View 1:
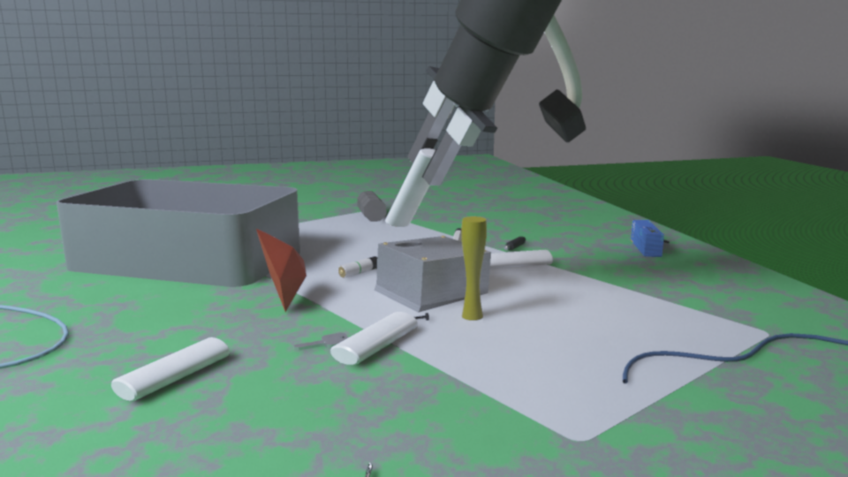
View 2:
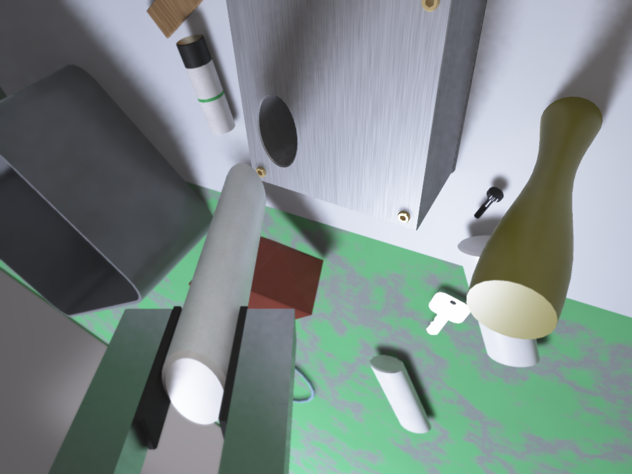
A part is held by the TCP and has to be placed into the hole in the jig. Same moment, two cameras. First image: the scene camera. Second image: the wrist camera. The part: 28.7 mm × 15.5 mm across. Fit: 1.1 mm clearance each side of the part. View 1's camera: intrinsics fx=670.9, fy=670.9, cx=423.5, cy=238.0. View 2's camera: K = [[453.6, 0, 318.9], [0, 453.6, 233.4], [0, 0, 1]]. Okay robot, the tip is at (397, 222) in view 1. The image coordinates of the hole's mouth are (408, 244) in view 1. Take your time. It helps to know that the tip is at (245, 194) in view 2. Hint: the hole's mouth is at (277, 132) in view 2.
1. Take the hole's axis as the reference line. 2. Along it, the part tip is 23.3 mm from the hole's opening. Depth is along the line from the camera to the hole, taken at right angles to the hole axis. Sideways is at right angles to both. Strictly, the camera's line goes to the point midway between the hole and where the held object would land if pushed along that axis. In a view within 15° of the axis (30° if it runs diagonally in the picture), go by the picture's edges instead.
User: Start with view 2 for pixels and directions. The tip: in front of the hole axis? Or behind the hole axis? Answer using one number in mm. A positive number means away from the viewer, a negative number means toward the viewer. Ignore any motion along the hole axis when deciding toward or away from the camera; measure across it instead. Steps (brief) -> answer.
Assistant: View 2: tip at (245, 194), hole at (277, 132)
View 1: tip at (397, 222), hole at (408, 244)
Let g be the gap along the axis, d the offset away from view 2's camera, and s the offset downward in view 2
s ≈ 9.9 mm
In view 2 it looks 24.2 mm out along the axis: 0.71 g + 0.7 d - 0.03 s = 24.2
In view 1 it looks -12.5 mm across the axis (right is positive): -0.99 d - 0.14 s = -12.5
Solving: g = 23.4 mm, d = 11.2 mm
Final answer: +11.2
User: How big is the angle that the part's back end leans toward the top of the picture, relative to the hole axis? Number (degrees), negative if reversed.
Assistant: -17
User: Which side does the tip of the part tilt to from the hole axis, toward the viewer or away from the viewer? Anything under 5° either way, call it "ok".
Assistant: away
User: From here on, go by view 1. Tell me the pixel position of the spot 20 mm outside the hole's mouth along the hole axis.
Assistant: (409, 225)
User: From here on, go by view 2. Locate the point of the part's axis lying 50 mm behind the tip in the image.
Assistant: (223, 285)
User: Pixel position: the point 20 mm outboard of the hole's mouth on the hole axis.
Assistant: (247, 157)
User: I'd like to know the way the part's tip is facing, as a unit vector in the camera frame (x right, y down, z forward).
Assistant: [0.01, -0.61, 0.80]
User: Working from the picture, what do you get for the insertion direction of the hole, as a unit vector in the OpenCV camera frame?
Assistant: [0.49, -0.60, 0.64]
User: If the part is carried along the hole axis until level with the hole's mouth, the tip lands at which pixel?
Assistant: (279, 164)
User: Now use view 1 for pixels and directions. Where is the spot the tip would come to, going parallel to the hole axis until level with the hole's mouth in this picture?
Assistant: (396, 245)
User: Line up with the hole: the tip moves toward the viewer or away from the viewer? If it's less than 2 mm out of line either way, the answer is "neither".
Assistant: away
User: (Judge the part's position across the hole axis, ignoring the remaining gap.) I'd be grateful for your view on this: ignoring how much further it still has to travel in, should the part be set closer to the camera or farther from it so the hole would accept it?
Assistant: farther
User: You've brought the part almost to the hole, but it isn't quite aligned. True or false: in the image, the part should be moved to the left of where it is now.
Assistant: False
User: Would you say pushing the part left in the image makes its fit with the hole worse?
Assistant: Yes
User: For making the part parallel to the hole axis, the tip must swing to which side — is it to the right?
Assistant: yes
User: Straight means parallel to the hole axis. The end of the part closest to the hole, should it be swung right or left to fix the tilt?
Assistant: It should be swung right.
